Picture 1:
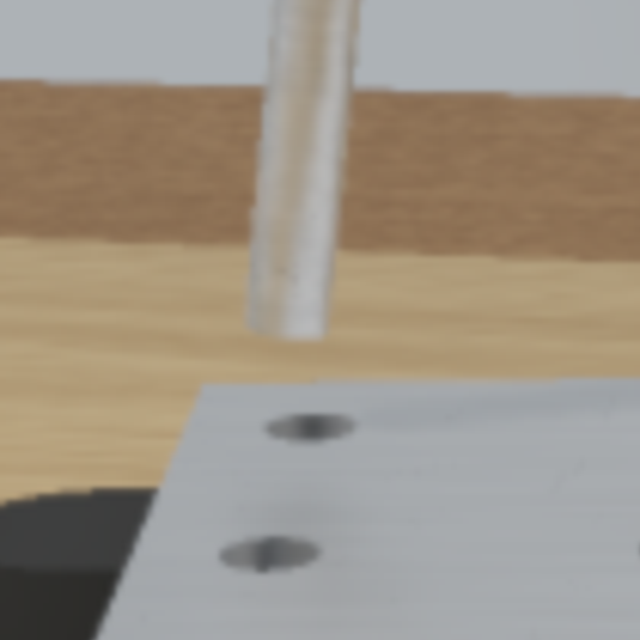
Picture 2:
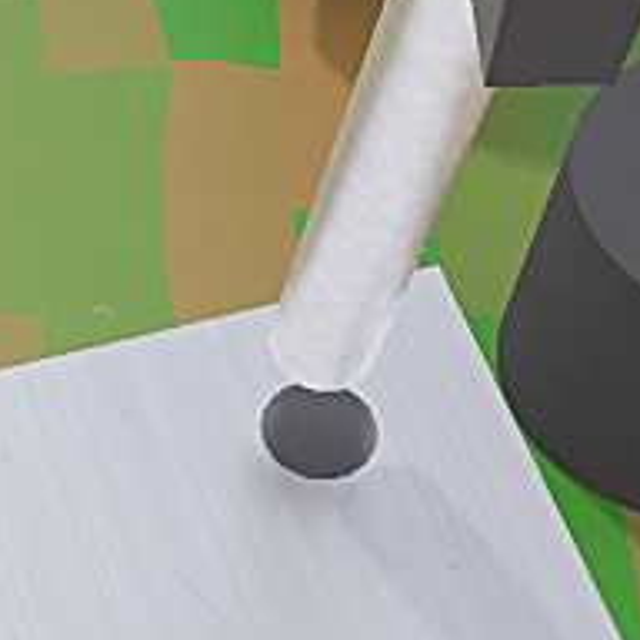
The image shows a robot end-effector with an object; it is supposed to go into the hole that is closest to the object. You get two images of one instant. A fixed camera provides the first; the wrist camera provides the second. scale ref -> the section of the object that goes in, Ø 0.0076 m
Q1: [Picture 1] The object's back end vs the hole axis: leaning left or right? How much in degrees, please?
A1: right, 8 degrees
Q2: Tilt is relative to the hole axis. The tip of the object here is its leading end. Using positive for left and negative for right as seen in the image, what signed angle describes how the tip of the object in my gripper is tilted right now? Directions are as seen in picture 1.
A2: 8°
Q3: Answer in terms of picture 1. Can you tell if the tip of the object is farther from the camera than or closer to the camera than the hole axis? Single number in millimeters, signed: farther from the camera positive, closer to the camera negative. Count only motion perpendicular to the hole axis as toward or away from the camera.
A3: 0.2
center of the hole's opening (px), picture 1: (311, 427)
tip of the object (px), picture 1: (286, 327)
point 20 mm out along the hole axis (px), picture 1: (299, 210)
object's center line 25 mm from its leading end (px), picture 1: (312, 49)
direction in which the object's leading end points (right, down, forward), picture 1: [-0.11, 0.92, 0.37]
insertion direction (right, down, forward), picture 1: [0.03, 0.92, 0.40]
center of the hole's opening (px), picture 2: (319, 429)
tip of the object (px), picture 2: (322, 342)
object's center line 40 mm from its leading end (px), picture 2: (441, 43)
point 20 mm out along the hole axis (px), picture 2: (346, 277)
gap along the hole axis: 9.3 mm
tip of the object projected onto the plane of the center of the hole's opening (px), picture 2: (310, 410)
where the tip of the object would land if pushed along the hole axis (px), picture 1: (291, 427)
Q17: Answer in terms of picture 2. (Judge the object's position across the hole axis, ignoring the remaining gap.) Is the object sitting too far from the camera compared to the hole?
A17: Yes
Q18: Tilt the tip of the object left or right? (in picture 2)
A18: Right
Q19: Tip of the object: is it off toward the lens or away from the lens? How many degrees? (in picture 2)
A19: Away from the lens, 6°
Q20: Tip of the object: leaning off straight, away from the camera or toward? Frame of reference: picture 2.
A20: Away
